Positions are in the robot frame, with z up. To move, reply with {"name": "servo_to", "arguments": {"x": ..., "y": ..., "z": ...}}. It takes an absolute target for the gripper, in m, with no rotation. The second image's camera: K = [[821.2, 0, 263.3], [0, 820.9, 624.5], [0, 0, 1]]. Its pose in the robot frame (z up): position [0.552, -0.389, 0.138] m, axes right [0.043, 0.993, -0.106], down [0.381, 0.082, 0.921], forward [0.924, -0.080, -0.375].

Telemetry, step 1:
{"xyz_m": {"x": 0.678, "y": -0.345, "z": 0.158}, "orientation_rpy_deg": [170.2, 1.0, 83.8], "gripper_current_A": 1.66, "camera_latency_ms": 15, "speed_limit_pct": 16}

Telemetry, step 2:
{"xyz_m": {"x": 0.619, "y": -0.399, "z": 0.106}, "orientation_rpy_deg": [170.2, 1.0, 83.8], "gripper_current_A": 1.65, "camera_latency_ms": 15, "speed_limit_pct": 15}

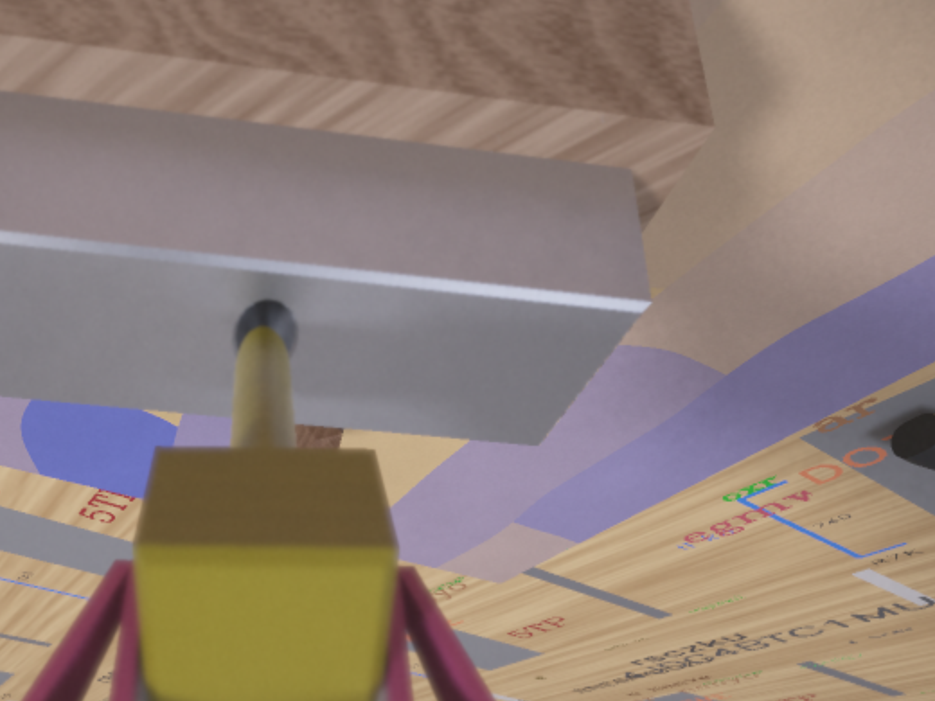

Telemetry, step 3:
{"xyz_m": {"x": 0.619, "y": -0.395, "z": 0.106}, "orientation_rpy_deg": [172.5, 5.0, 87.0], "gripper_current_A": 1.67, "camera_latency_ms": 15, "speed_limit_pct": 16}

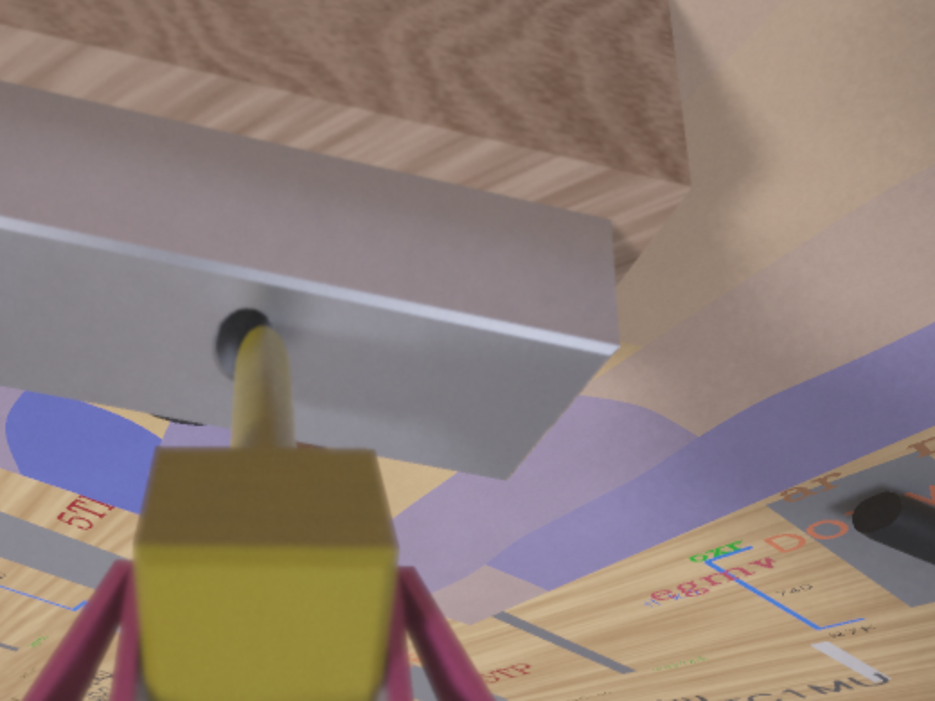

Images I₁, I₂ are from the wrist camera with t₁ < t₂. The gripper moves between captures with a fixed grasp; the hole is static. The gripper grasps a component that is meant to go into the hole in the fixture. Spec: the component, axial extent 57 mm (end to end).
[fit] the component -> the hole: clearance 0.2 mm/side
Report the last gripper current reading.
1.67 A
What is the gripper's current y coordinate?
-0.395
